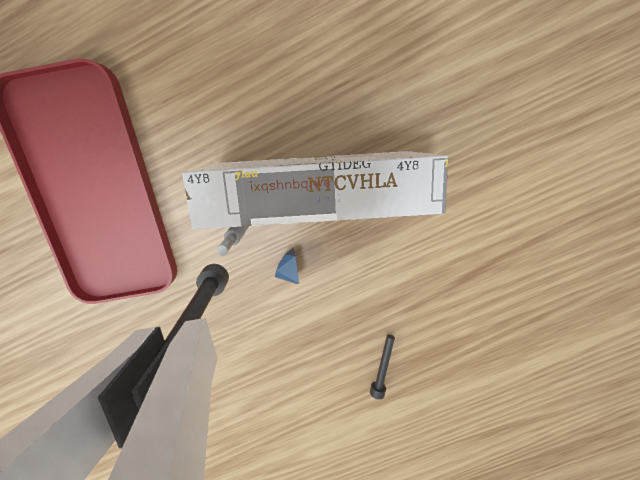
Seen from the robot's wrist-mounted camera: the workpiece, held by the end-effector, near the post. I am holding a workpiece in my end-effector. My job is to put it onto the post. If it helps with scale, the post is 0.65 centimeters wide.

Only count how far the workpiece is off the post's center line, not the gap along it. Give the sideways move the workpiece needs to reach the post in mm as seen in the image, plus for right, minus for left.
+3.3 mm
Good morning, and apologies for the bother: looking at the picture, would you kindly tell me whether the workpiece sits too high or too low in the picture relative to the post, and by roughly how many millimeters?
Too low, by 13.4 mm
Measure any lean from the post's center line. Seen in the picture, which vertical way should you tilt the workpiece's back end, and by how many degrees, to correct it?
Up, 3°
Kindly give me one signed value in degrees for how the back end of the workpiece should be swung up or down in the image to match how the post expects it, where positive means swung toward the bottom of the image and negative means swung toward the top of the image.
-3°
